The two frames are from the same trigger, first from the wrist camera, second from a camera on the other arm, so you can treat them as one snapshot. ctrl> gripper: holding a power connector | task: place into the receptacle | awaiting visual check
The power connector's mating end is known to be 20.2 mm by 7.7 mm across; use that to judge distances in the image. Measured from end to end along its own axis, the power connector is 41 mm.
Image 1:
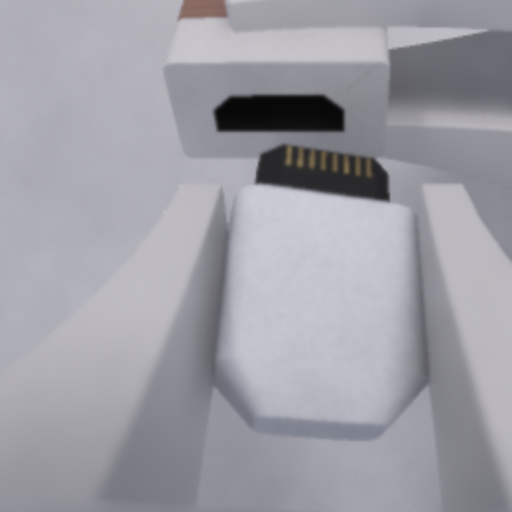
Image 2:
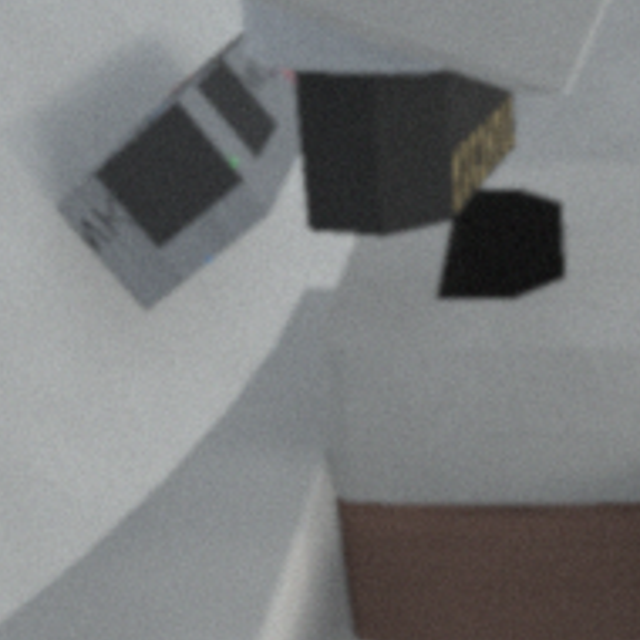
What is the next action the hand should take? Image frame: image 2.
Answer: Twist the power connector 13° counterclockwise, as seen from its rear end. Shift the power connector 5.0 mm right and 6.8 mm to the far side. Then push it straight in.
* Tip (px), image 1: (324, 165)
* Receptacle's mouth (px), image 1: (278, 113)
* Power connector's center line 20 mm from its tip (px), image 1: (321, 278)
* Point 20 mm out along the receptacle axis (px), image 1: (270, 217)
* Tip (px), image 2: (428, 180)
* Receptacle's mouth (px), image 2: (505, 237)
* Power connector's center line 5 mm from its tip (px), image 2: (424, 103)
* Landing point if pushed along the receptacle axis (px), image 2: (433, 278)
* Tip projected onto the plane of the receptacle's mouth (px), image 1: (324, 133)
